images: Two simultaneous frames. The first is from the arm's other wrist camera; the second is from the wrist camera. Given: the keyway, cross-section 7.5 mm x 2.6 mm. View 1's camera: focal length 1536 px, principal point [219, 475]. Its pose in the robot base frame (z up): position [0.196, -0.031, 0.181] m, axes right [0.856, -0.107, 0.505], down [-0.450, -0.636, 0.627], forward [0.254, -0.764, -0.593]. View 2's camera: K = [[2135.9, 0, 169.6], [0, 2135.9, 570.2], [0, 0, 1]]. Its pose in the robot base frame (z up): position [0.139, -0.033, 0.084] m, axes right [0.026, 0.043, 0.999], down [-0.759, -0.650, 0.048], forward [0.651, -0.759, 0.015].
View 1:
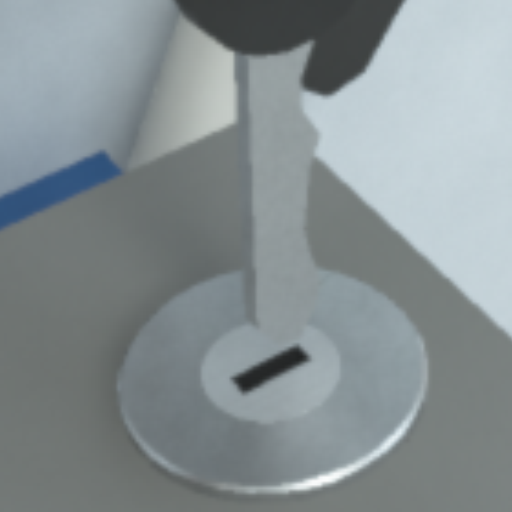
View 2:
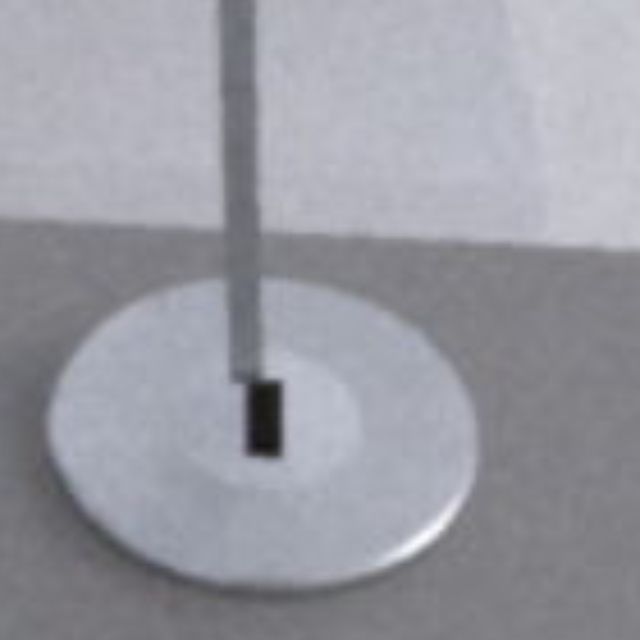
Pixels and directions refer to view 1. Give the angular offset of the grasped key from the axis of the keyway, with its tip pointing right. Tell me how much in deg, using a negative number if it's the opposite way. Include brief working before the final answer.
Tip at [284, 336]
30 mm back along its center line: [278, 38]
If it were straight, that would be at [255, 68]
The difference has a component of 26.1 px right
At about 12.56 px/mm, that's 26.1 / 12.56 = 2.1 mm
Its back end leans asin(2.1 / 30) = 4° that way, so its tip points left
Final answer: -4

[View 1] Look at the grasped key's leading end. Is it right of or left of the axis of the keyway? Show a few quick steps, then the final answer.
Tip at [284, 336], keyway at [270, 369]
Gap along the axis ≈ 1.7 mm
Pushed straight in, it lands at [285, 349]
Its miss has a component of 16.9 px right
Scale that way ≈ 10.63 px/mm
Offset = 16.9 / 10.63 = 1.6 mm
Final answer: Right

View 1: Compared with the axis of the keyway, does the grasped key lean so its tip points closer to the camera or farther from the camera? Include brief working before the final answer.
Tip at [284, 336]
30 mm back along its center line: [278, 38]
If it were straight, that would be at [255, 68]
The difference has a component of 30.6 px farther from the camera
At about 7.42 px/mm, that's 30.6 / 7.42 = 4.1 mm
Its back end leans asin(4.1 / 30) = 8° that way, so its tip points closer to the camera
Final answer: Closer

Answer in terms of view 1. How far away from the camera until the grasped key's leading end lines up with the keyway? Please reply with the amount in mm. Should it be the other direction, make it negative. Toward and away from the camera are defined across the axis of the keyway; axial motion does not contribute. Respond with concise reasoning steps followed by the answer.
View 1: tip at [284, 336], keyway at [270, 369]
View 2: tip at [246, 373], keyway at [264, 418]
Let g be the gap along the axis, d the offset away from view 1's camera, and s the offset to the right in view 1
s ≈ 1.6 mm
In view 1 it looks 2.9 mm out along the axis: 0.69 g + 0.72 d - 0.01 s = 2.9
In view 2 it looks -1.5 mm across the axis (right is positive): -0.92 d + 0.39 s = -1.5
Solving: g = 1.8 mm, d = 2.3 mm
Final answer: -2.3
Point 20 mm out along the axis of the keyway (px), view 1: [251, 204]
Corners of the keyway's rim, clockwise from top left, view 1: [229, 378], [297, 344], [312, 359], [243, 394]
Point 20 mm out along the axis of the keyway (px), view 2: [289, 185]
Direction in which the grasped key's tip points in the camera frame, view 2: [0.04, 0.74, 0.67]
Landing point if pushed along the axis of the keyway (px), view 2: [244, 391]
